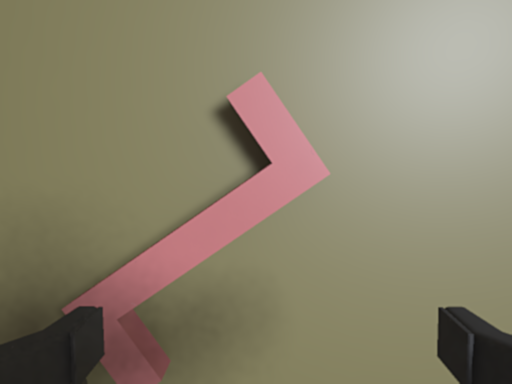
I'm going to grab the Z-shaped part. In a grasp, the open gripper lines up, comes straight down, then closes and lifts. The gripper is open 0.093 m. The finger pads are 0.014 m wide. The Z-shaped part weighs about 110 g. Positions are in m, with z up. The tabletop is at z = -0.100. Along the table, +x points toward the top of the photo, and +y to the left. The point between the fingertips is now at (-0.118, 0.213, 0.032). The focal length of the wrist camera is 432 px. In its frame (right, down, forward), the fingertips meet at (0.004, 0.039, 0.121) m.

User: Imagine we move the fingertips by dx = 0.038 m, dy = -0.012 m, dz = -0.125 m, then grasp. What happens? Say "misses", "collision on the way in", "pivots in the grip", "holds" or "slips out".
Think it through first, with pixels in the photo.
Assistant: Open fingertips: (207, 173) and (374, 172)
Their height above the table: 0.007 m
Way in: clear.
The fingers overlap it by 0.016 m from their tips.
Width at the pads: 0.045 m
Once gripped, the pads press on it about 20° from head-on.
Weight: about 110 g
Center of mass: (196, 238), 0.062 m horizontally from the middle of where it's gripped
The pads can hold that.
Answer: holds
